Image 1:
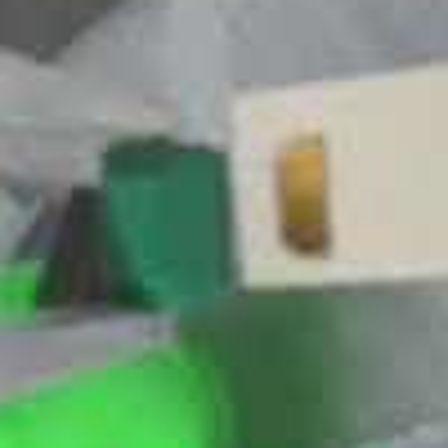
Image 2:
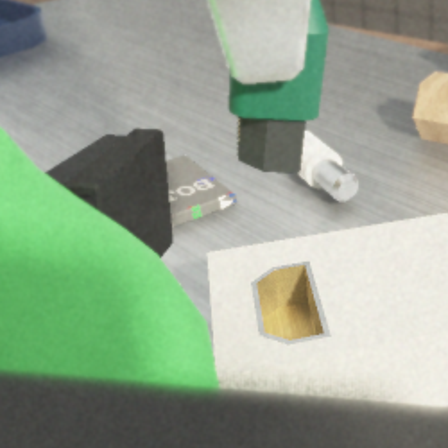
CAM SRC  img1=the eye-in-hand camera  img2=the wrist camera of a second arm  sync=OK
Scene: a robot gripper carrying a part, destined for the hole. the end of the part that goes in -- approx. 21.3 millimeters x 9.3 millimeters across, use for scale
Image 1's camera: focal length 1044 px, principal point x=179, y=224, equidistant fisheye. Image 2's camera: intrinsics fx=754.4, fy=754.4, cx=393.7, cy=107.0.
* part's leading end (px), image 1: x=203, y=217
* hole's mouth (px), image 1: x=302, y=197
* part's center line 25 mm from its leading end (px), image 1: x=138, y=226
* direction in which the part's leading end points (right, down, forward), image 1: [0.39, -0.06, 0.92]
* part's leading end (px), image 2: x=266, y=140
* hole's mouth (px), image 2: x=287, y=301
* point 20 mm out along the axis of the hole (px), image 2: x=278, y=208
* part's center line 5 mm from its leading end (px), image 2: x=269, y=112
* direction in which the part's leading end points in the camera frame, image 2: [-0.15, 0.90, 0.40]
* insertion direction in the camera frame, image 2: [0.03, 0.92, 0.38]
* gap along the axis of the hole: 35.0 mm
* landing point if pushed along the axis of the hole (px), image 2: x=284, y=315
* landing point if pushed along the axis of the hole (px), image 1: x=298, y=218
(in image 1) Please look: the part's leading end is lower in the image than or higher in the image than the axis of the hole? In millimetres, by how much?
lower, 3.9 mm
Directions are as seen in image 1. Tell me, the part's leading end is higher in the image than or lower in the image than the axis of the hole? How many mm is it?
lower, 3.9 mm
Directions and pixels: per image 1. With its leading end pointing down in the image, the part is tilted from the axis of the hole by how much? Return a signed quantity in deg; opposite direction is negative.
-3
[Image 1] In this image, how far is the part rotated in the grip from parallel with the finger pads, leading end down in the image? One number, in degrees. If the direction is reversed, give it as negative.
-3
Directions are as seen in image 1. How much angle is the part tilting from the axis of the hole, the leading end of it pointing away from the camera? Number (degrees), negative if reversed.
10
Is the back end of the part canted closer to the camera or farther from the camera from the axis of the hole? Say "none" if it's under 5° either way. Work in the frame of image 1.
closer
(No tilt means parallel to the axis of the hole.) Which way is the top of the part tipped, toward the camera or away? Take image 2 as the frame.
toward
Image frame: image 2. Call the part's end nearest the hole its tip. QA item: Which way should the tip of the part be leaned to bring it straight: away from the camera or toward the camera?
The tip should be leaned 3° toward the camera.
